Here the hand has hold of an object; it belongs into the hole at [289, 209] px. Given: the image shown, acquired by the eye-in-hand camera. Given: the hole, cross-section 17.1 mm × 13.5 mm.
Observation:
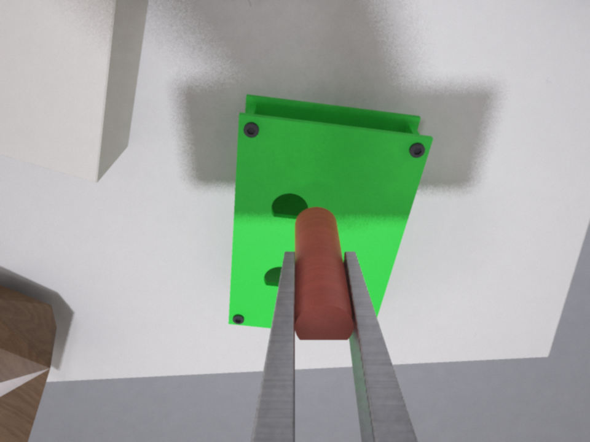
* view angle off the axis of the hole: 31.9°
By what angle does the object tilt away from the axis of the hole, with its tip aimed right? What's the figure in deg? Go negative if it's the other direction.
-1.5
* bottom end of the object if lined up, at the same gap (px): (287, 245)
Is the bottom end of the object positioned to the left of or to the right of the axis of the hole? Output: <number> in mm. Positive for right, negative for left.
11.3
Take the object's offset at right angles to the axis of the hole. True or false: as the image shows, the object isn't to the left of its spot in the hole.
True
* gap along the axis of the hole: 27.7 mm
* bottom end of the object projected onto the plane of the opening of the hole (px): (315, 190)
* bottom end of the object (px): (315, 225)
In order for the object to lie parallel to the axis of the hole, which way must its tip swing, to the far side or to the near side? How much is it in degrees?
near side, 3.9°
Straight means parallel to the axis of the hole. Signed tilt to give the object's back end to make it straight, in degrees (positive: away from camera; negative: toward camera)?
+3.9°
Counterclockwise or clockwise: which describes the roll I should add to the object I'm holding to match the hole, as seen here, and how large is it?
Clockwise, 6.9°.
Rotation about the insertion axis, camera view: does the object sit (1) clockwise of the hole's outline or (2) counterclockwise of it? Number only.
2
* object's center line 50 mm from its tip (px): (322, 309)
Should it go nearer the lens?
No
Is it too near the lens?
Yes
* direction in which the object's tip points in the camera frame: [0.00, -0.49, 0.87]
